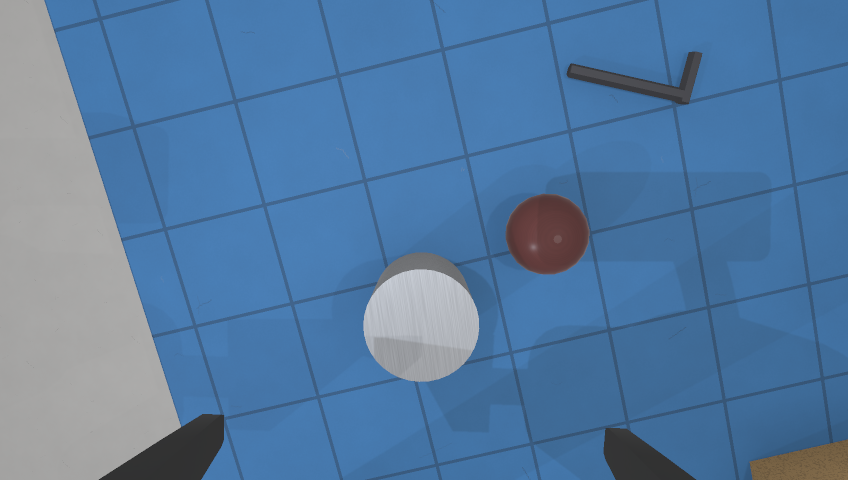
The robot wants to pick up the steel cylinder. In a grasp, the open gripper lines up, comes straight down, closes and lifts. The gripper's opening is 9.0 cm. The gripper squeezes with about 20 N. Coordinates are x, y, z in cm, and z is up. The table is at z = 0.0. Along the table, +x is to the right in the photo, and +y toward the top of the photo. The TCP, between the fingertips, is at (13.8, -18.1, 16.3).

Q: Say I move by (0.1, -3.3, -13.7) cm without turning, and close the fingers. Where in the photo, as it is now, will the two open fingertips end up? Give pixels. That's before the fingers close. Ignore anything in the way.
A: (337, 353) and (507, 359)

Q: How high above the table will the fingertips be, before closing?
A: 2.6 cm

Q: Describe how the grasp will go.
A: It slips out as the fingers close.

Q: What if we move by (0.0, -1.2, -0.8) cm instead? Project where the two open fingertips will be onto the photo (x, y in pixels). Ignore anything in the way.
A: (239, 454) and (590, 466)

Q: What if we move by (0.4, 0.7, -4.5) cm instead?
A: (290, 335) and (565, 345)
